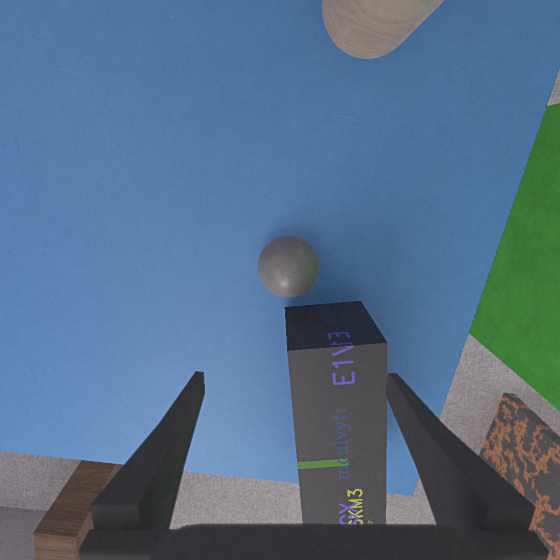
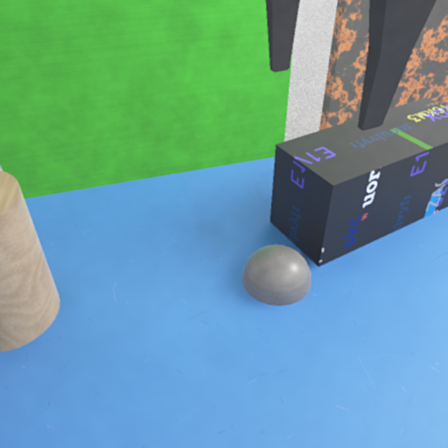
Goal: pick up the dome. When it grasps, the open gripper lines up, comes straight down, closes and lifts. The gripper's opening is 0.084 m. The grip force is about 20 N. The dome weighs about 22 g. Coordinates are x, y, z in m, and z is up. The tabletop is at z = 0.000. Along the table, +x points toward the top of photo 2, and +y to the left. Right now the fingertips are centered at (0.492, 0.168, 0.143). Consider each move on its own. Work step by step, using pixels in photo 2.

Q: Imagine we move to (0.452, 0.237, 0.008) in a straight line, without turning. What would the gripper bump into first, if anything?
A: Path of the gripper's tip: (319, 95) to (203, 307)
Height above the table: 0.143 m to 0.008 m
Nothing is in the way.
Answer: Nothing

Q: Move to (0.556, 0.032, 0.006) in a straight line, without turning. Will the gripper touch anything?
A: Path of the gripper's tip: (319, 95) to (443, 215)
Height above the table: 0.143 m to 0.006 m
After 0.099 m, a finger hits the box at (348, 140).
Answer: Yes.
